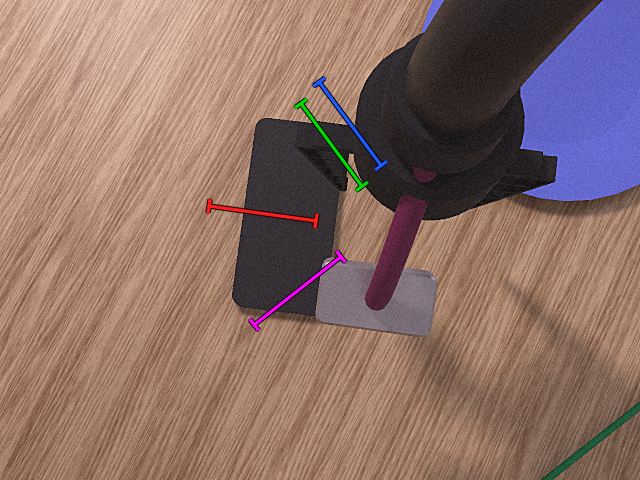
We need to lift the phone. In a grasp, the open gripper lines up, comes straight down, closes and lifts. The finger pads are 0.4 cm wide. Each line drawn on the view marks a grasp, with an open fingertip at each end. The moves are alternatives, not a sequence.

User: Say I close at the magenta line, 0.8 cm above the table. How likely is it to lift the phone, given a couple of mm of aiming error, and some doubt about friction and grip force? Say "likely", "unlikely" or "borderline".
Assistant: unlikely

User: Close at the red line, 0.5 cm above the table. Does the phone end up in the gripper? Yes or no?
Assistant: No
